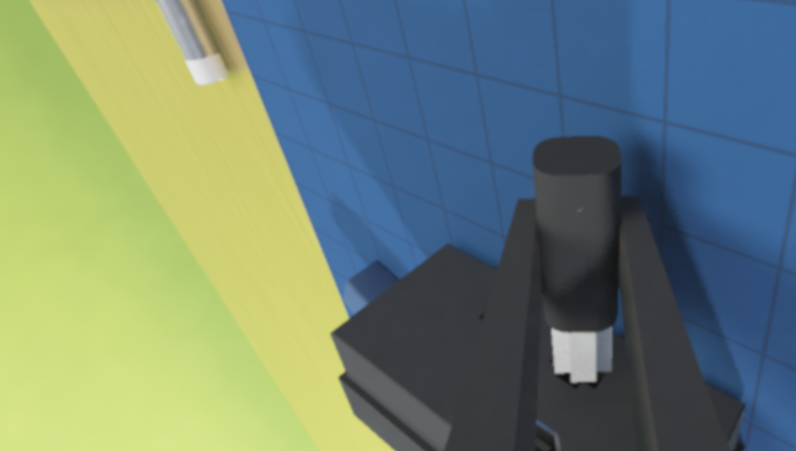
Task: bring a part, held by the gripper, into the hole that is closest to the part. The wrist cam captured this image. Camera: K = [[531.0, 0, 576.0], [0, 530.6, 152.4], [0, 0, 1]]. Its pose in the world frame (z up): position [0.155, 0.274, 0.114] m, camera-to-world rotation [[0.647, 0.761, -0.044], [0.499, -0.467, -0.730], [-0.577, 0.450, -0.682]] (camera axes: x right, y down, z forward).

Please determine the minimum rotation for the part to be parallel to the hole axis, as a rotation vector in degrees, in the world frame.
[0, 0, 0]

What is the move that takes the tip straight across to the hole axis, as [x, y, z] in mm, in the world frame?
[-1.7, -1.4, -2.4]

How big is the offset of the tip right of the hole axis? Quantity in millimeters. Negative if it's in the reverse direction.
0

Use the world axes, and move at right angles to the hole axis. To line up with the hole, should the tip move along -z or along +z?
-z

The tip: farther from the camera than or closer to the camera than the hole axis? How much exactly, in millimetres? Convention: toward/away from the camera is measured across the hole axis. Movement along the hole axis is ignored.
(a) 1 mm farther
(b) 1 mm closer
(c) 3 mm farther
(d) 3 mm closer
d

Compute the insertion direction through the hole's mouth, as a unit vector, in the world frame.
[0.64, -0.77, 0.00]

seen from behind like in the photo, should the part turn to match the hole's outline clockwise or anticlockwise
clockwise

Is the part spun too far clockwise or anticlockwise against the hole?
anticlockwise

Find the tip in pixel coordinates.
(582, 358)

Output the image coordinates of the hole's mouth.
(581, 363)

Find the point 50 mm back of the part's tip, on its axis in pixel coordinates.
(576, 161)

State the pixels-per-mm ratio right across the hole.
4.5

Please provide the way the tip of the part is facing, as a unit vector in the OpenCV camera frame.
[0.03, 0.84, 0.54]

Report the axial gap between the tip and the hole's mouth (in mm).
6 mm

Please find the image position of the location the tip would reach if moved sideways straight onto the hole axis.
(580, 346)

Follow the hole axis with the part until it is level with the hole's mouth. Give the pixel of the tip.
(583, 376)
